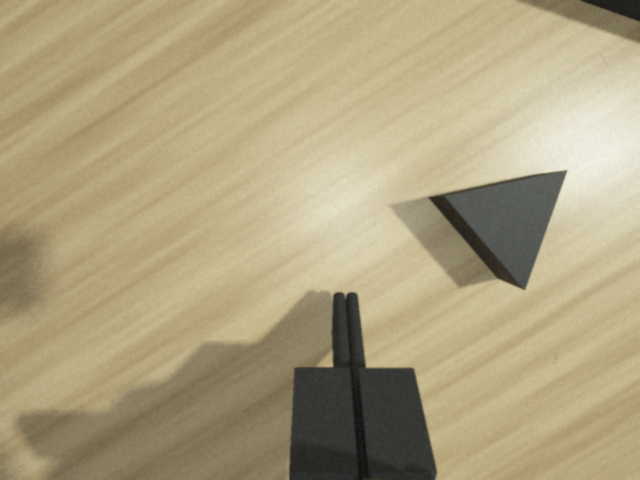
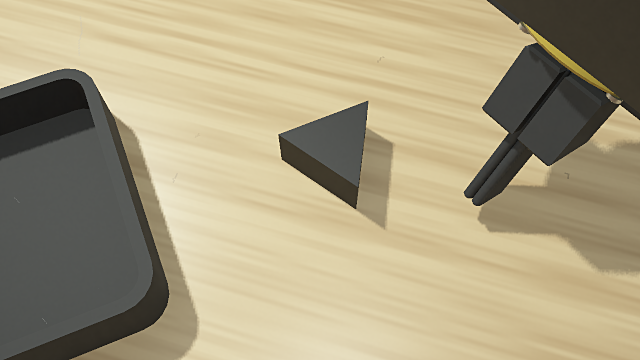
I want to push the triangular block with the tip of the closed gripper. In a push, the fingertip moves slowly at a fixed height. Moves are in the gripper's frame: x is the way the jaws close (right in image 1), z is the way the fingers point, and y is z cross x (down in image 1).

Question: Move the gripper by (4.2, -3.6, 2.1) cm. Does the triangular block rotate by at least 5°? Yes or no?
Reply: Yes
